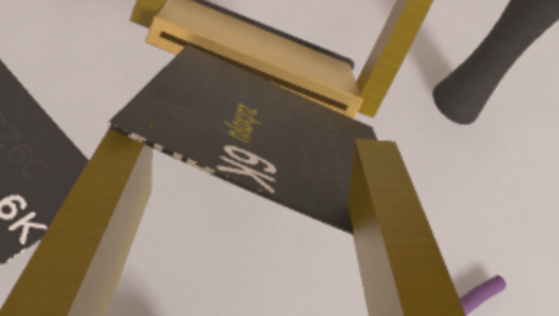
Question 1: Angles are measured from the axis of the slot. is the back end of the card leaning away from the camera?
no

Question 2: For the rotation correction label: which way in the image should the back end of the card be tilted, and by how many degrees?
Right, 2°

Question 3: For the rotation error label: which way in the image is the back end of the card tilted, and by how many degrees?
Left, 2°

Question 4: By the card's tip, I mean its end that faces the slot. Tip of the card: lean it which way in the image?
Left

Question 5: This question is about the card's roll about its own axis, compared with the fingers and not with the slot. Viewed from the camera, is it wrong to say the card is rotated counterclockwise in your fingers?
Yes

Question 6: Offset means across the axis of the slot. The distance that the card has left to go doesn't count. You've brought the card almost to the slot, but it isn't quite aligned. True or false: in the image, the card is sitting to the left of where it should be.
False

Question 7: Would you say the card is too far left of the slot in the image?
No

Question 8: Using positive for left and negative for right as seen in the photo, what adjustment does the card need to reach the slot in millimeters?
+6.9 mm

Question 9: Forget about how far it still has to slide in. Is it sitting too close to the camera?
No
